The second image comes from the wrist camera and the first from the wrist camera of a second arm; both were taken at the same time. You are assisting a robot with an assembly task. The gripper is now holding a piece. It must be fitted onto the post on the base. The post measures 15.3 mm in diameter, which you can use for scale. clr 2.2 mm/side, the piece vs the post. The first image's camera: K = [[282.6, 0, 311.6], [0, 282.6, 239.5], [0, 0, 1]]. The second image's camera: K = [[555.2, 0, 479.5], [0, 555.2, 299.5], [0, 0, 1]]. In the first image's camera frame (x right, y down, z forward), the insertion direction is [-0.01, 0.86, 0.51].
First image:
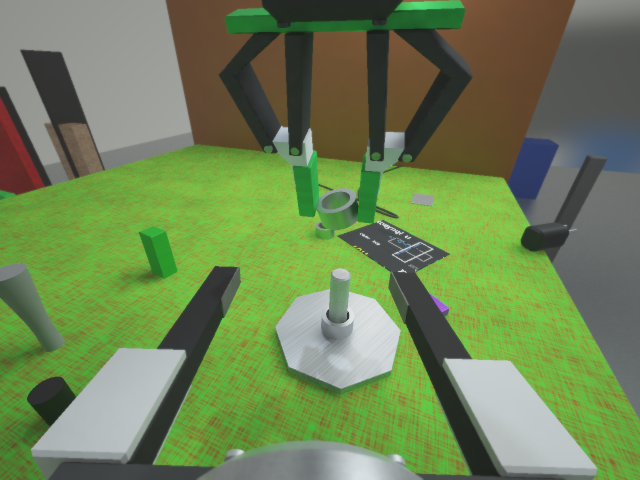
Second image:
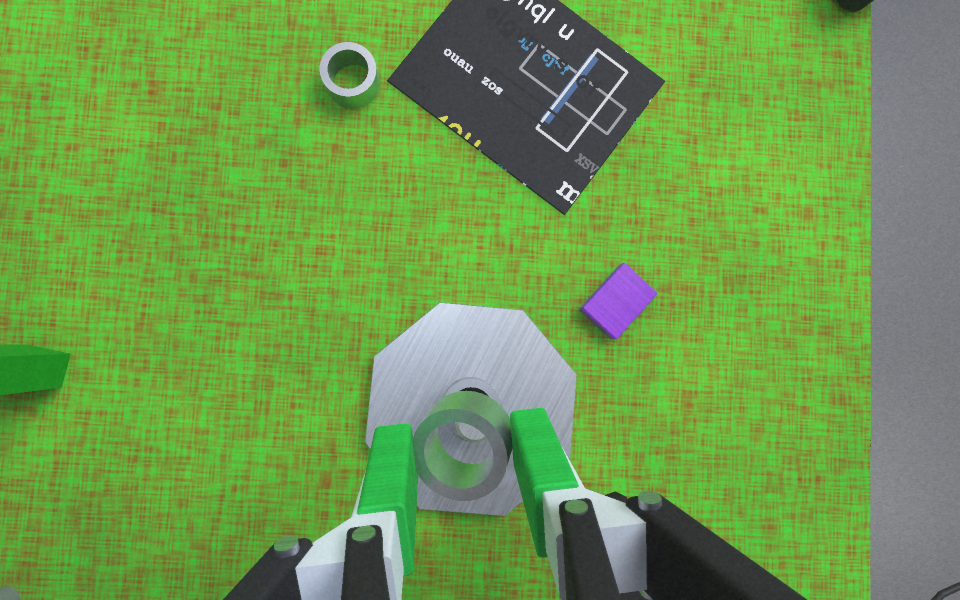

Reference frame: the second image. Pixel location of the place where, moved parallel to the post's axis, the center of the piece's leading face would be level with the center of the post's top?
(465, 413)
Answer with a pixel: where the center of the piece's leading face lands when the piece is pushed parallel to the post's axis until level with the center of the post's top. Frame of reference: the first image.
(337, 270)
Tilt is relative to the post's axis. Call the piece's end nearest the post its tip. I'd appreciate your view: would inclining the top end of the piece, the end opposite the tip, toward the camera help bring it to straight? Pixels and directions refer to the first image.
No
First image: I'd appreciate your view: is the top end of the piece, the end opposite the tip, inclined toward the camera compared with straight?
Yes
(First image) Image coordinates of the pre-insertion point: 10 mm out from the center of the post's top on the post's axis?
(341, 262)
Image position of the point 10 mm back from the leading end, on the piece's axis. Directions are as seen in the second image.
(462, 448)
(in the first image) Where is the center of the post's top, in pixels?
(340, 273)
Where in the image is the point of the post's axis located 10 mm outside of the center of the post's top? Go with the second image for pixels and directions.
(476, 427)
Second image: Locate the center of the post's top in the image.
(475, 422)
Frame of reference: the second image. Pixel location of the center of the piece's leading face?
(469, 433)
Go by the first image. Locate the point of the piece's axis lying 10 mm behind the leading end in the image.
(337, 205)
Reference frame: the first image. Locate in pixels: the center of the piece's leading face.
(340, 217)
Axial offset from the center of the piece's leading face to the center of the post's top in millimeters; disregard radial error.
44.8 mm
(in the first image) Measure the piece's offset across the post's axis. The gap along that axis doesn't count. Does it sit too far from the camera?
Yes.
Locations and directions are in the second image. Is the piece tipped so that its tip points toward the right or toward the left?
Its tip points toward the right.
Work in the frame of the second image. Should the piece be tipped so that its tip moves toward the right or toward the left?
Its tip should move toward the left.
